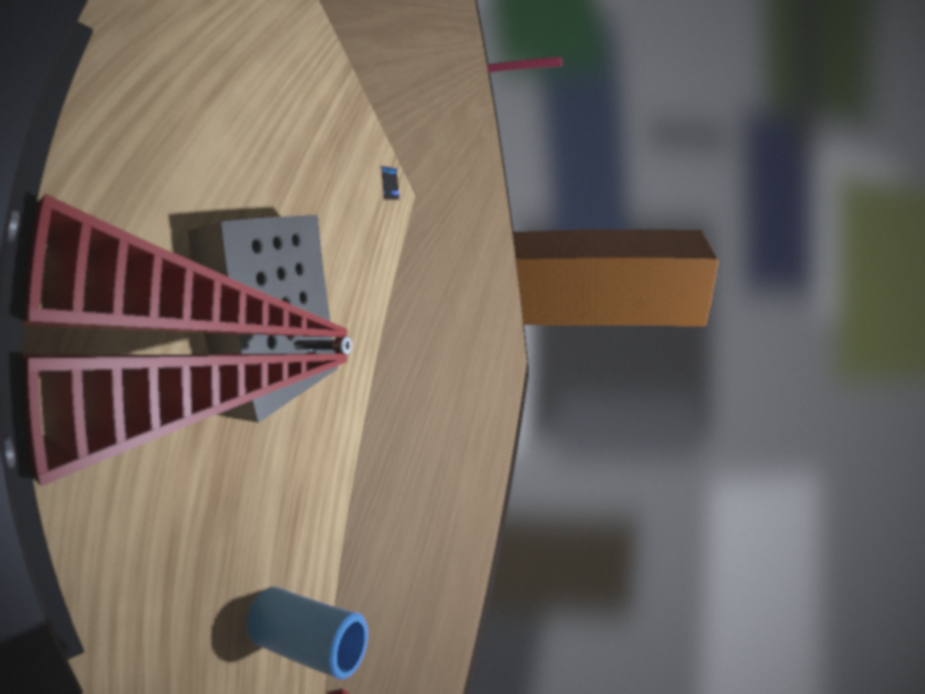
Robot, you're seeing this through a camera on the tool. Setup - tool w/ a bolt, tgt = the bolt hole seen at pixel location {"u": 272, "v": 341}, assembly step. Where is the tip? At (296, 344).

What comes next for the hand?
Tilt the bolt's tail end 2° away from the camera, pivoting on its tip. Shift the bolt 0.9 mm up in the image and 4.6 mm away from the camera. Then push it straight in.
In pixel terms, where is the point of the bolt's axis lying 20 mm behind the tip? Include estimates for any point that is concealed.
(341, 345)
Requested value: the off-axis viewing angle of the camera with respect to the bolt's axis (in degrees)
50°
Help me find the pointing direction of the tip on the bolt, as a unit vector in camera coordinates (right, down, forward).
[-0.95, 0.00, 0.31]
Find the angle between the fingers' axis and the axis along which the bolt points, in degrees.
90°
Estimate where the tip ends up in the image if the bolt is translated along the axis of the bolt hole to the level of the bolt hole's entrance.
(264, 344)
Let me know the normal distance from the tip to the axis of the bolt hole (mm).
4.7 mm
